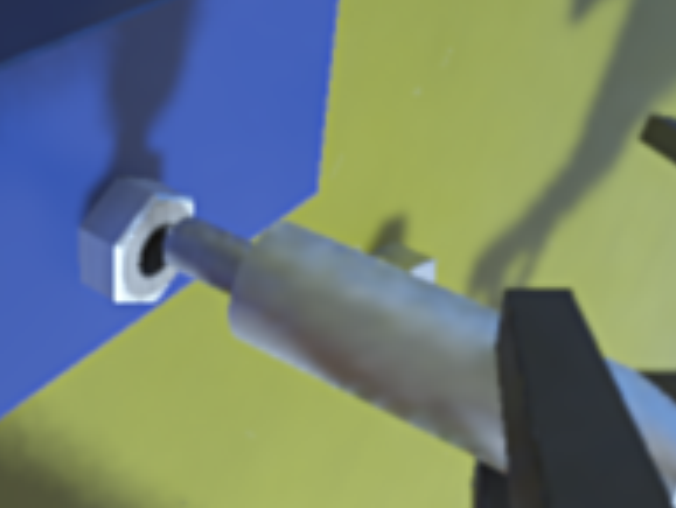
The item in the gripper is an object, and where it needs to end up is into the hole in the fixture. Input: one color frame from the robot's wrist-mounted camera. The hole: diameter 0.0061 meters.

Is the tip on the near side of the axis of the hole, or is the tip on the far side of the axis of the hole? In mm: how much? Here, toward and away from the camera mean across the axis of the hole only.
near side, 2.3 mm

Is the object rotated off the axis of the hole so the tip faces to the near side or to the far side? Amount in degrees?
far side, 1°

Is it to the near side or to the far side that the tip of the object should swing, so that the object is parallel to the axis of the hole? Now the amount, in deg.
near side, 1°

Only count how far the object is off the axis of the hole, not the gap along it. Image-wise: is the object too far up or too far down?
Too far up

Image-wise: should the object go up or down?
Down

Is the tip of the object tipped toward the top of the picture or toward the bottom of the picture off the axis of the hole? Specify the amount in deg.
down, 1°

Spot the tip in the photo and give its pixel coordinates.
(176, 238)

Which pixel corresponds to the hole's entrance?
(157, 250)

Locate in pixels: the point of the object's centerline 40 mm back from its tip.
(557, 416)

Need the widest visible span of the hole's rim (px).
61 px

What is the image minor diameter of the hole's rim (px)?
32 px

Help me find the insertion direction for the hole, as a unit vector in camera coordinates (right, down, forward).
[-0.82, -0.38, 0.43]

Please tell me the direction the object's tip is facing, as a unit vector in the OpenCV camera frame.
[-0.82, -0.36, 0.45]

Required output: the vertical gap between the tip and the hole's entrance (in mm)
2.7 mm

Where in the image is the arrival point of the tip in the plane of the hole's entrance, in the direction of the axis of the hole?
(155, 227)

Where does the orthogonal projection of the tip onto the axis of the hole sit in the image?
(178, 260)
